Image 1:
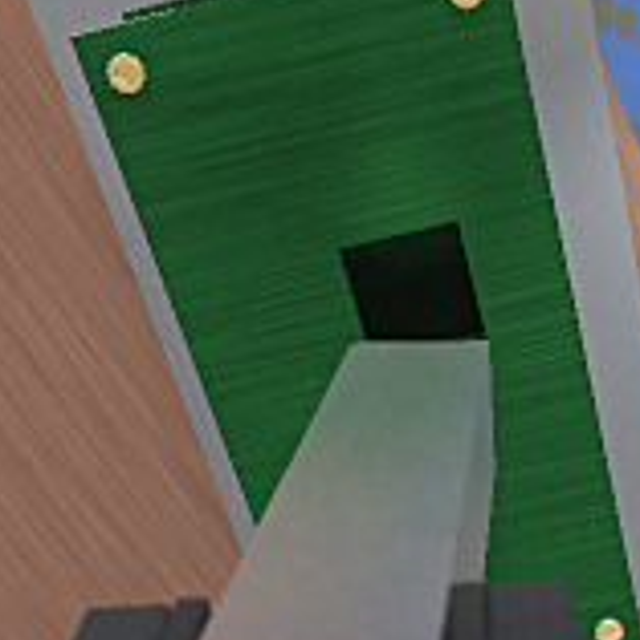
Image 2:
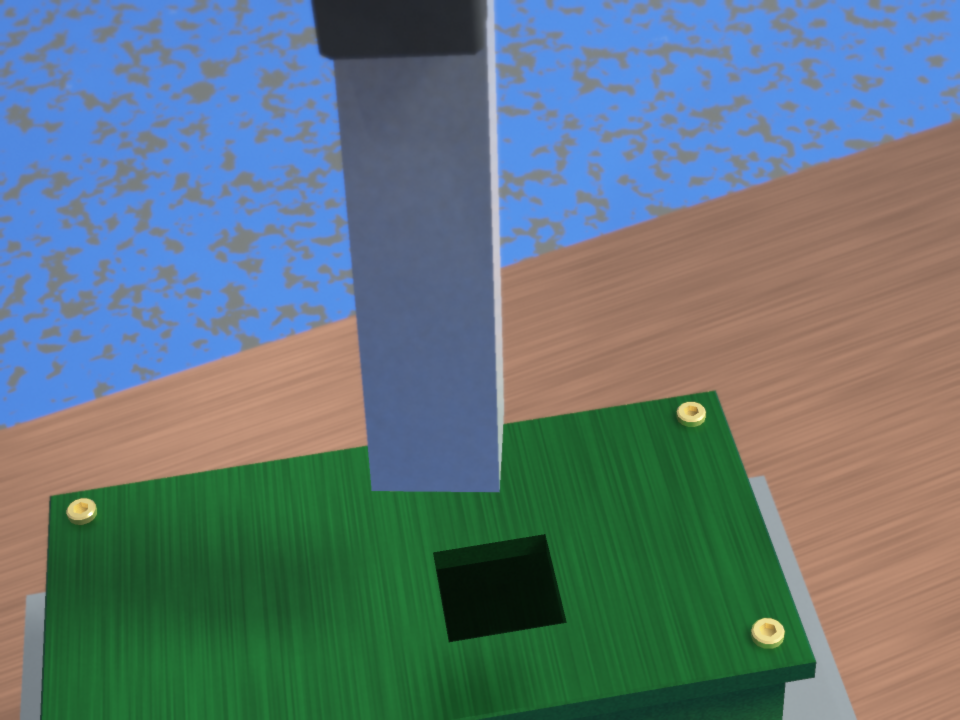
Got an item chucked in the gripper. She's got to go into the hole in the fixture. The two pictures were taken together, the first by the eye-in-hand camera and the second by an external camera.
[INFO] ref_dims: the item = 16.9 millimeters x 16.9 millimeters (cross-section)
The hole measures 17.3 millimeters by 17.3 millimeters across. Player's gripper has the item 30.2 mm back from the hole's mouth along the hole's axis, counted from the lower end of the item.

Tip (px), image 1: (425, 408)
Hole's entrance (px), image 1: (414, 295)
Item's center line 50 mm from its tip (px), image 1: (378, 575)
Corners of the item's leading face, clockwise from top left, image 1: (351, 342), (489, 340), (495, 470), (364, 472)
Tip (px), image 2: (439, 451)
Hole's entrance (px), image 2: (498, 586)
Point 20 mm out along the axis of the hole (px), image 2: (489, 495)
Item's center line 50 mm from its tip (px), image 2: (421, 131)
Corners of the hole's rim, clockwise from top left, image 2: (432, 552), (545, 534), (566, 622), (448, 642)
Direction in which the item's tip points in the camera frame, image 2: [0.03, 0.79, 0.62]
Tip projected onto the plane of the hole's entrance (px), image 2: (457, 592)
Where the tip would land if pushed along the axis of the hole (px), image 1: (424, 337)
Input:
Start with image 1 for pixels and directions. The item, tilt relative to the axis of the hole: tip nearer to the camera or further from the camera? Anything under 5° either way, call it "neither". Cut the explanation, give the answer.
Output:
neither
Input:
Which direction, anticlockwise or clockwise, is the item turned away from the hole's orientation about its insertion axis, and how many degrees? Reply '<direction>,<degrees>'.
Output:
clockwise,11
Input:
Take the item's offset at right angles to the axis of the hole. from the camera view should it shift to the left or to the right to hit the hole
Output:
to the left
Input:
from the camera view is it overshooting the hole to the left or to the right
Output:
to the right
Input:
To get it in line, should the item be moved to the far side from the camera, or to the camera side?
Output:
To the camera side, 6.0 mm.
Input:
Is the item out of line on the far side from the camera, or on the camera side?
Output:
On the far side from the camera, 6.0 mm.
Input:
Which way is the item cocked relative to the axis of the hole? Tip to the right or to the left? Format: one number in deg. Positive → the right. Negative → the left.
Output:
5
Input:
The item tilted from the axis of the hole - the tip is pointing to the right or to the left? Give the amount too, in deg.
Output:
Right, 5°
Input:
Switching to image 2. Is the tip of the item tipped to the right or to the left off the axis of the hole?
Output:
Left
